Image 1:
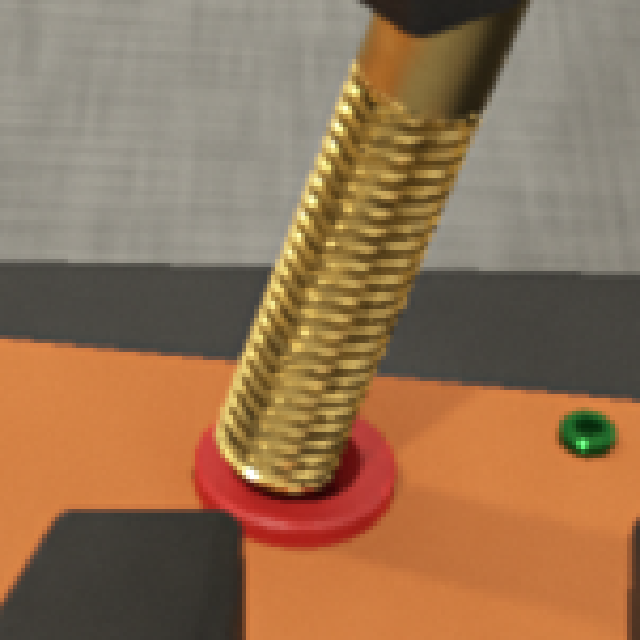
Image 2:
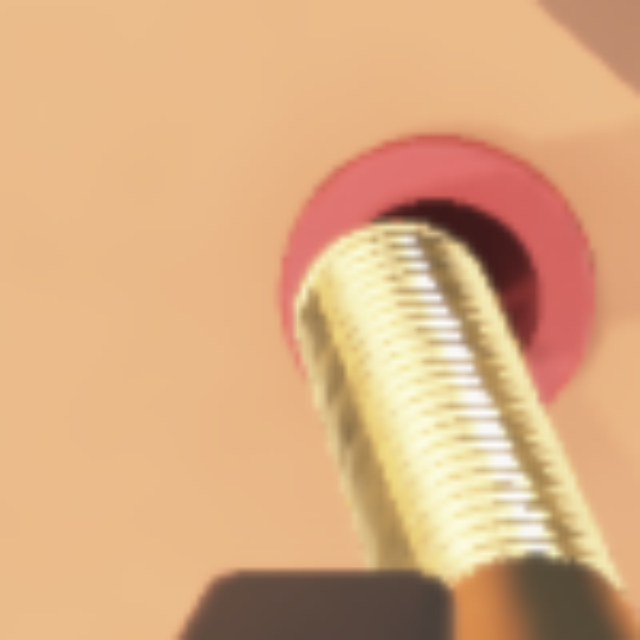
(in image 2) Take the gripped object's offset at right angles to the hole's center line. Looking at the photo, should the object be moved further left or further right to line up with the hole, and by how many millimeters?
Further right, 2.1 mm

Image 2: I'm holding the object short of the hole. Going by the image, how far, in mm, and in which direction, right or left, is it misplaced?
2.1 mm, left

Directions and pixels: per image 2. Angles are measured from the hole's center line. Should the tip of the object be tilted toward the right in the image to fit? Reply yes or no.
yes

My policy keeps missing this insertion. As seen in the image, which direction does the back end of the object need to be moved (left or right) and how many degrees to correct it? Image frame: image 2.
Left, 12.1 degrees

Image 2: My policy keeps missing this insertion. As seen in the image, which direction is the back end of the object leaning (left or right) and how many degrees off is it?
Right, 12.1 degrees

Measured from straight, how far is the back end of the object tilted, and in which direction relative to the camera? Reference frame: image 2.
6.8°, away from the camera

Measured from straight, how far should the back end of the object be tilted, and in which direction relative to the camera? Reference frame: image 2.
6.8°, toward the camera

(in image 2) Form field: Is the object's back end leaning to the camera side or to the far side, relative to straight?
The back end leans 6.8° to the far side.
